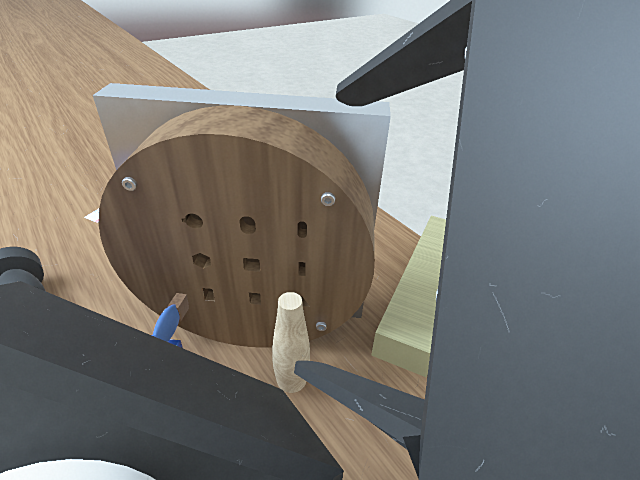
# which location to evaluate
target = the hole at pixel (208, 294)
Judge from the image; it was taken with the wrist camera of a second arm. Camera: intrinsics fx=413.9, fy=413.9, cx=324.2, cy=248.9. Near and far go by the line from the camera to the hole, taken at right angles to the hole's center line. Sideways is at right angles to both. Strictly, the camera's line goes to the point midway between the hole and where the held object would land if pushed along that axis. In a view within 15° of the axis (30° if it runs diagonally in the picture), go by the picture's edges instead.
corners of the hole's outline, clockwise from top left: (202, 288), (212, 289), (214, 301), (204, 300)
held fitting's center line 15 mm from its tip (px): (169, 320)
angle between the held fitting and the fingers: 44.7°
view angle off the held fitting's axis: 49.6°
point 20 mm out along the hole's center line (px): (197, 322)
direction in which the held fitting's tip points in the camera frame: [0.15, -0.56, 0.81]
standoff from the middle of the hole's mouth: 18.2 mm
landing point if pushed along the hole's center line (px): (194, 275)
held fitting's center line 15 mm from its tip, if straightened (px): (172, 323)

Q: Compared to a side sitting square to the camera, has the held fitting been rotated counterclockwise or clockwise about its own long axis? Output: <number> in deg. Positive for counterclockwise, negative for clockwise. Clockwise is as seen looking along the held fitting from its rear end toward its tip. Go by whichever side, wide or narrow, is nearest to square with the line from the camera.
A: +30.9

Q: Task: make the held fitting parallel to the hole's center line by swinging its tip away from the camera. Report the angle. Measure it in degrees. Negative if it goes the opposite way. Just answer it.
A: -2.4

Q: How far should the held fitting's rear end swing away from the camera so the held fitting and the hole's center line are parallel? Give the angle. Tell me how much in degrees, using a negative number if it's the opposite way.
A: +2.4

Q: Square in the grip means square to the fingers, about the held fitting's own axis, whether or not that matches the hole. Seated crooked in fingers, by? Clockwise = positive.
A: -30.2°

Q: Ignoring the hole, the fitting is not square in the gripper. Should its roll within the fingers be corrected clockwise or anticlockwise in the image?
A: Clockwise

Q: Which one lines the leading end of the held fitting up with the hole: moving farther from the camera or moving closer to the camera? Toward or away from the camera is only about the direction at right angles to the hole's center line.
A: farther

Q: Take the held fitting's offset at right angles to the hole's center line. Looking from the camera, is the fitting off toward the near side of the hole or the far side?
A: Near side

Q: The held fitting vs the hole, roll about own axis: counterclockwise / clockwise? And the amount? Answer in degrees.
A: 0.3° clockwise
